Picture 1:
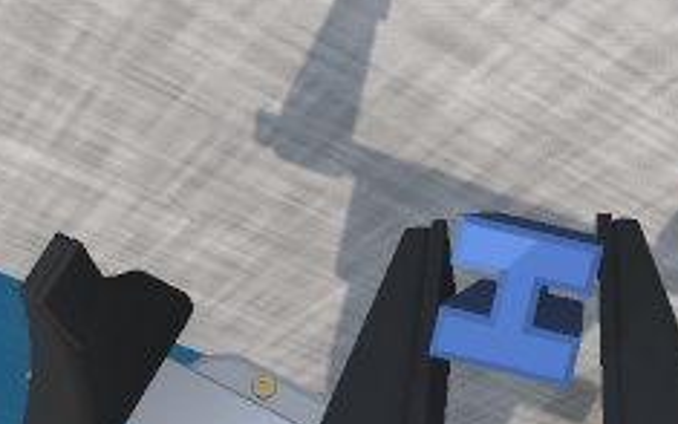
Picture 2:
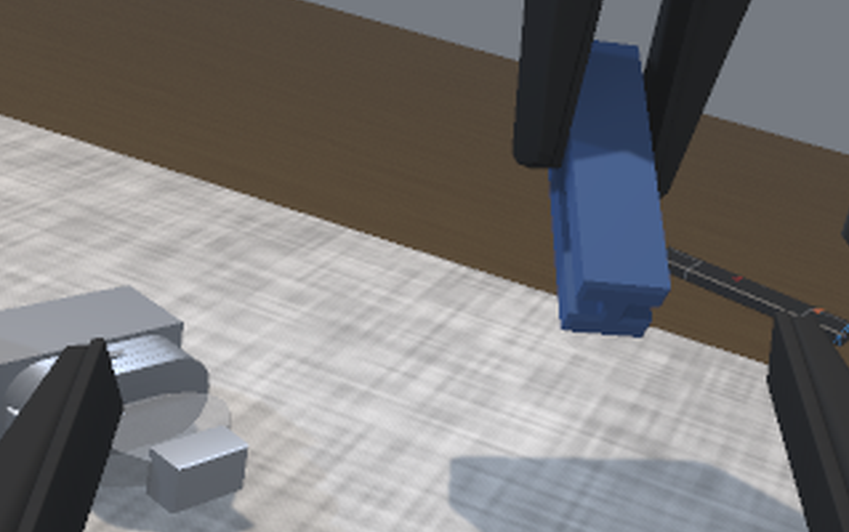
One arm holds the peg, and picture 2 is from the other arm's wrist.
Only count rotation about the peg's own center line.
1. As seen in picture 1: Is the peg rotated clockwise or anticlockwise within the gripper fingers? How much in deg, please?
16 deg clockwise
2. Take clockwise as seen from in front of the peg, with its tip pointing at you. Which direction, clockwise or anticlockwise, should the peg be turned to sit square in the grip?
Clockwise
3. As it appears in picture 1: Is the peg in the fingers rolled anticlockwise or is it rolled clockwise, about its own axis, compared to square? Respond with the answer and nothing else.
Clockwise
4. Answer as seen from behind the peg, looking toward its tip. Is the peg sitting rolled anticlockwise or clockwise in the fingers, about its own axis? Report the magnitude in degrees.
16 deg clockwise
